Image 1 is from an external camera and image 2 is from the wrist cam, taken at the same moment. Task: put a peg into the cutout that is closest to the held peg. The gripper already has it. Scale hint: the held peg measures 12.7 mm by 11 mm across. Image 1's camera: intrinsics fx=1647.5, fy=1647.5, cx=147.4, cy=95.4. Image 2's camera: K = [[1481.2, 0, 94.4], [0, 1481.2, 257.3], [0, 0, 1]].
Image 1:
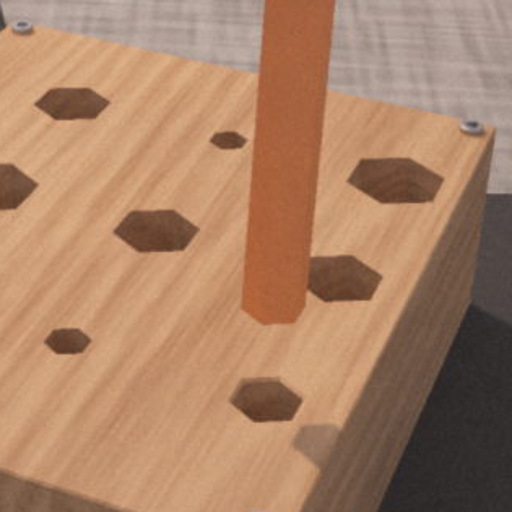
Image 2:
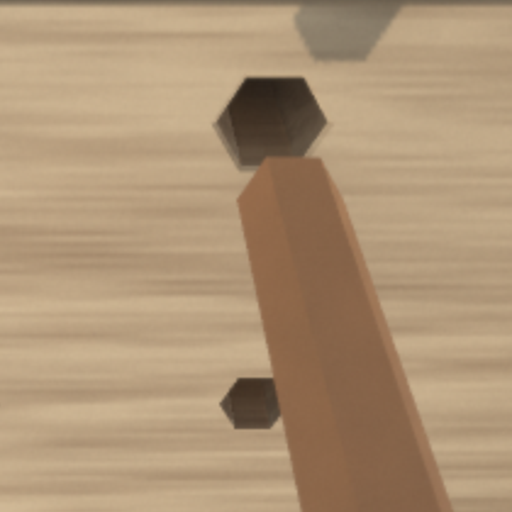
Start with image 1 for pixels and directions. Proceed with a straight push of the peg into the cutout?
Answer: Yes. It's lined up and straight, so push it straight in.
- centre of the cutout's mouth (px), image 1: (267, 399)
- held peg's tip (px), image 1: (273, 307)
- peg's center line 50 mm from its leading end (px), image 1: (293, 77)
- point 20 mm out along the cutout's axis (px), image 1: (274, 316)
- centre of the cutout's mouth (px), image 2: (272, 123)
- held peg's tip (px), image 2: (290, 199)
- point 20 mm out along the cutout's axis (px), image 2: (292, 189)
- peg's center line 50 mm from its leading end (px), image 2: (358, 445)
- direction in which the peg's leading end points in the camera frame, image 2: [-0.01, -0.47, 0.88]
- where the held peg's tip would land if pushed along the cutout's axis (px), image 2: (269, 127)
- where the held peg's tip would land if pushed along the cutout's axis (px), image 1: (265, 397)

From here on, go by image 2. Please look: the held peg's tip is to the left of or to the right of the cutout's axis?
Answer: left

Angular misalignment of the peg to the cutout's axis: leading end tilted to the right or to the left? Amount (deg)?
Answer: 0°
